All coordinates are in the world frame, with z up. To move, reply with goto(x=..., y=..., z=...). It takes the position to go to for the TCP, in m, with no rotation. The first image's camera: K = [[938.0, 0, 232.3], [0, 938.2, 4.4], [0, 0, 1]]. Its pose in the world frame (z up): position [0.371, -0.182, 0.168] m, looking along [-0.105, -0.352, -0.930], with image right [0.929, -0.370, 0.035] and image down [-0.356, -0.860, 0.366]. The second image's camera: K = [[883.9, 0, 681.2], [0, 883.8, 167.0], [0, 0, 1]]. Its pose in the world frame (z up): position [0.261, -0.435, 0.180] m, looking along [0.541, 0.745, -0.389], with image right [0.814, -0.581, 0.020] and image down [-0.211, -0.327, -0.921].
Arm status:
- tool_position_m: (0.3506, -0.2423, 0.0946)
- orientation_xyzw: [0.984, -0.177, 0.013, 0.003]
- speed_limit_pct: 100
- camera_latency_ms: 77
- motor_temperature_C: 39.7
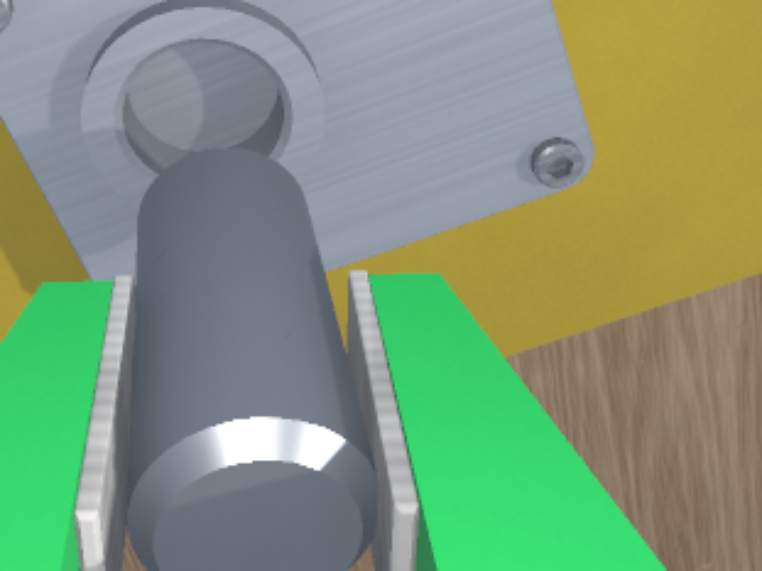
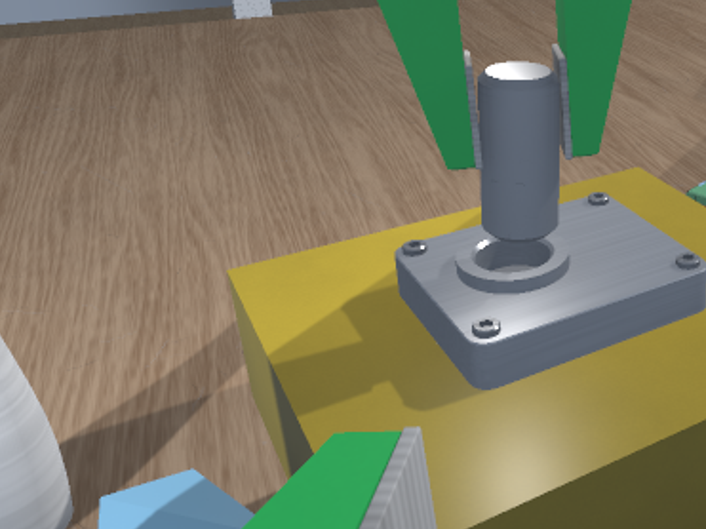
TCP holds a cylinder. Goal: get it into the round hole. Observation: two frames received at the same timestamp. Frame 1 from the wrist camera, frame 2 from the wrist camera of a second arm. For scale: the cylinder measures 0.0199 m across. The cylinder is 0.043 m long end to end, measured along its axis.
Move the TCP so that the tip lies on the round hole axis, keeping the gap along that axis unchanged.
goto(x=0.3512, y=-0.2352, z=0.0946)

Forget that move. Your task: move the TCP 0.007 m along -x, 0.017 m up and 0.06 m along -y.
goto(x=0.3436, y=-0.3023, z=0.1116)
